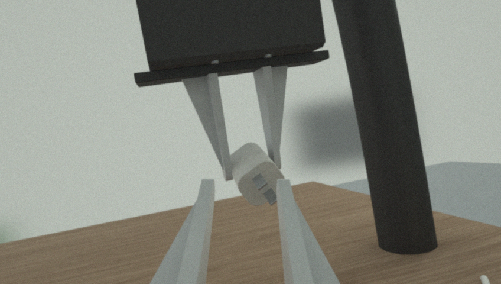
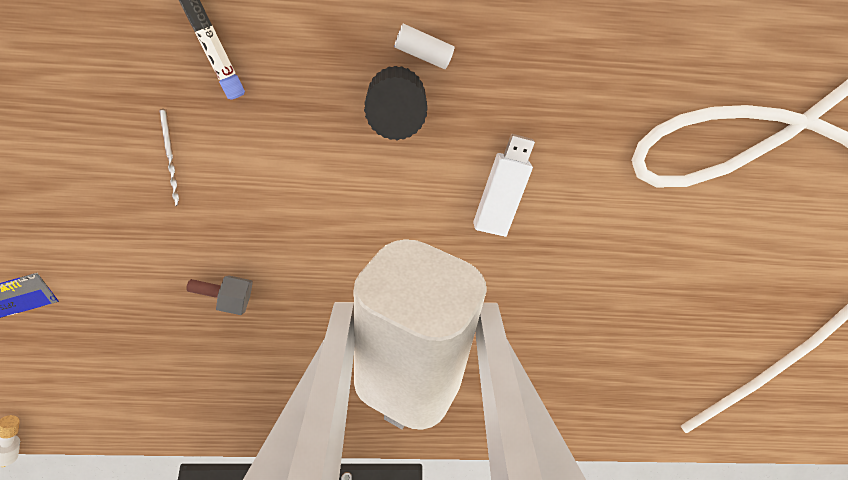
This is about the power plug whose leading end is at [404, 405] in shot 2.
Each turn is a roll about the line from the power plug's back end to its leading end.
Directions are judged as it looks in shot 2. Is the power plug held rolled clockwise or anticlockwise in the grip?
clockwise

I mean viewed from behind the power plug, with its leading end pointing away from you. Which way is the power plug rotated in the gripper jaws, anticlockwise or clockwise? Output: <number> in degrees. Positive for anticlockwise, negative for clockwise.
-29
